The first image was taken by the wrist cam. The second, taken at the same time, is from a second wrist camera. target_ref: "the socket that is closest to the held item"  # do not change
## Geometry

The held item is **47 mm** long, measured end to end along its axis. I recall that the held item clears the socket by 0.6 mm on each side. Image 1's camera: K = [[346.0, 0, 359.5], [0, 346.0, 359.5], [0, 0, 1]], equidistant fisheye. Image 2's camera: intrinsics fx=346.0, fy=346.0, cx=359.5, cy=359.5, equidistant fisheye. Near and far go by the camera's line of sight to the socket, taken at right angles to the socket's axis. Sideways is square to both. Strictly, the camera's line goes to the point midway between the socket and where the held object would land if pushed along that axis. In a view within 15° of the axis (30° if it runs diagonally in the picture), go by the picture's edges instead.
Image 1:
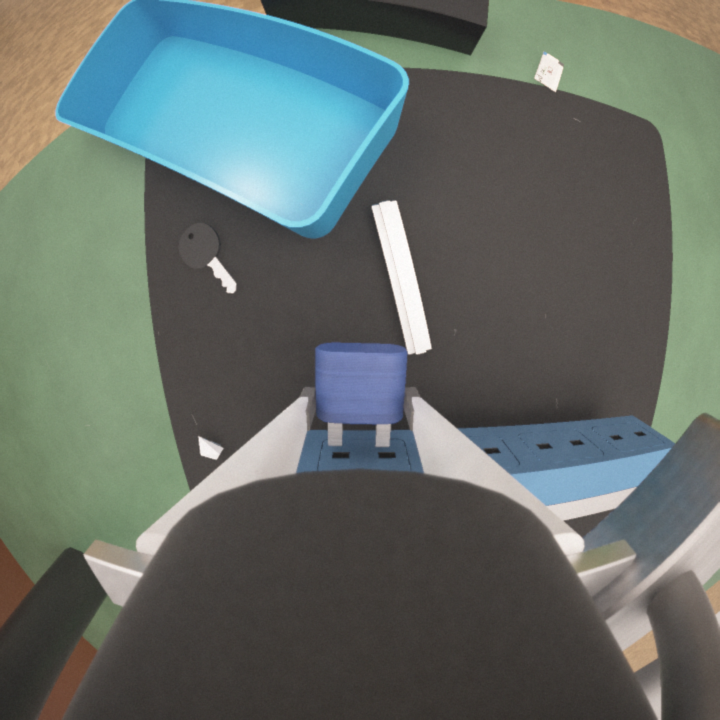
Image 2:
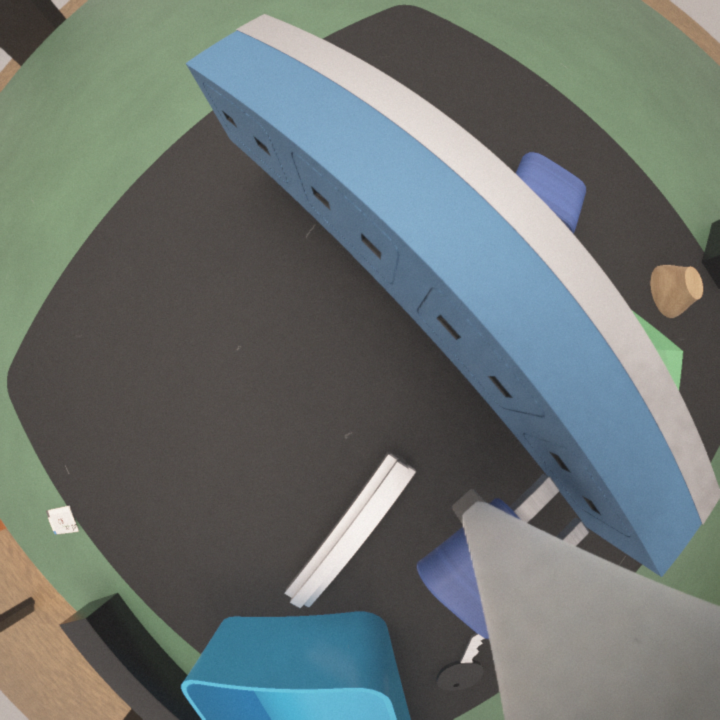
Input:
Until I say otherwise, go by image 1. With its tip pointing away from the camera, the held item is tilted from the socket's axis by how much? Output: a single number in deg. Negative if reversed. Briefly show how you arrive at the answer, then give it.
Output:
If it were straight, the held item would be seen about 61° from end-on
It's seen about 60° from end-on
Its rear end leans 61 - 60 = 1° towards the camera, so its tip points away from the camera
So: 1
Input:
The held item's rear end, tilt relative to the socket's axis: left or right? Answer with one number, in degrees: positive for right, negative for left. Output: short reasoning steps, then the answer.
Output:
Tip at (358, 444)
30 mm back along its center line: (360, 385)
If it were straight, that would be at (358, 384)
The difference has a component of 1.8 px right
At about 2.29 px/mm, that's 1.8 / 2.29 = 0.8 mm
Its rear end leans asin(0.8 / 30) = 2° that way, so its tip points left
So: 2
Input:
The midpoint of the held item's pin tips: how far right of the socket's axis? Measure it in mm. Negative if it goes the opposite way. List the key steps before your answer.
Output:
Tip at (358, 444), socket at (363, 455)
Gap along the axis ≈ 5.9 mm
Pushed straight in, it lands at (358, 455)
Its miss has a component of 5.2 px left
Scale that way ≈ 2.1 px/mm
Offset = 5.2 / 2.1 = 2.5 mm
So: -2.5
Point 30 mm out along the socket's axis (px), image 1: (364, 397)
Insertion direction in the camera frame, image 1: [0.00, 0.97, 0.25]
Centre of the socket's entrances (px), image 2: (576, 484)
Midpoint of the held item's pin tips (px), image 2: (568, 503)
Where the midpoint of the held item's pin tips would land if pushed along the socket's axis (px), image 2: (581, 490)
